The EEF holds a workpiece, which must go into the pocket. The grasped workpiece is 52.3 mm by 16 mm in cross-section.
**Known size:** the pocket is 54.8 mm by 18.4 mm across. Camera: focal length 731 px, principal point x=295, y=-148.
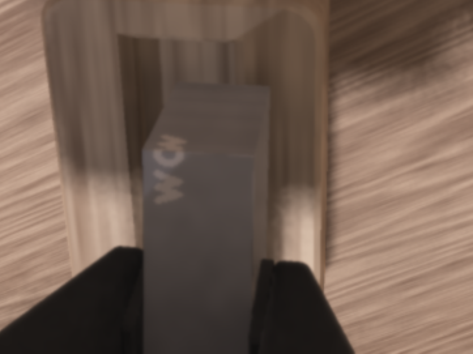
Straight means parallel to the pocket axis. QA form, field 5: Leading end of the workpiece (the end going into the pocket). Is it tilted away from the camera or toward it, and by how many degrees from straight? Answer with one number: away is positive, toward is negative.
11°
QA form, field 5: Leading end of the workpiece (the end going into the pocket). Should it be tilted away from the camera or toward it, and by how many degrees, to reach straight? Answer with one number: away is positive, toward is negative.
-11°
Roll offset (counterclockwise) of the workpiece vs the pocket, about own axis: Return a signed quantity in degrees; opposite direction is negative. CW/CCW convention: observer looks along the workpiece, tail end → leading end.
-1
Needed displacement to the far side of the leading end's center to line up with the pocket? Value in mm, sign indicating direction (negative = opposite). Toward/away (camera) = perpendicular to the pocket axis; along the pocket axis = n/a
-0.9
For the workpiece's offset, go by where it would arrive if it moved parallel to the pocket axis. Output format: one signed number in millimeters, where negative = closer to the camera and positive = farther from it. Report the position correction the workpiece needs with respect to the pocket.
-0.9
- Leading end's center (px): x=221, y=225
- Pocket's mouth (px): x=187, y=173
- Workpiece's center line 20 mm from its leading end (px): x=199, y=309
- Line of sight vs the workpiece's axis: 35 deg
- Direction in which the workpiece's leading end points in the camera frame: [0.06, -0.12, 0.99]
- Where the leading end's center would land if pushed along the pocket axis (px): x=230, y=189
